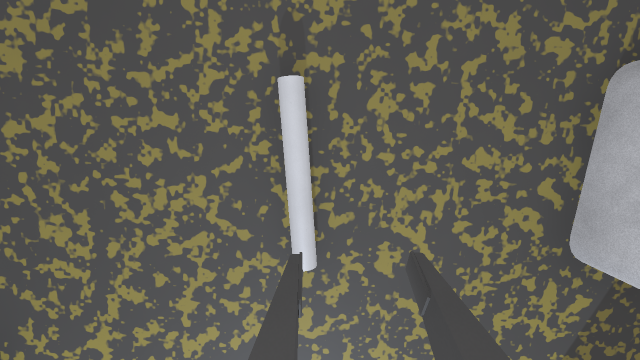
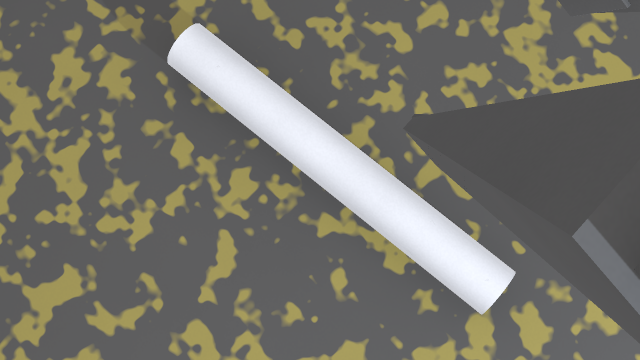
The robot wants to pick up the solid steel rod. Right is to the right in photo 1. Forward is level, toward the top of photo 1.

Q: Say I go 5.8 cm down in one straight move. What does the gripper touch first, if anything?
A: Nothing
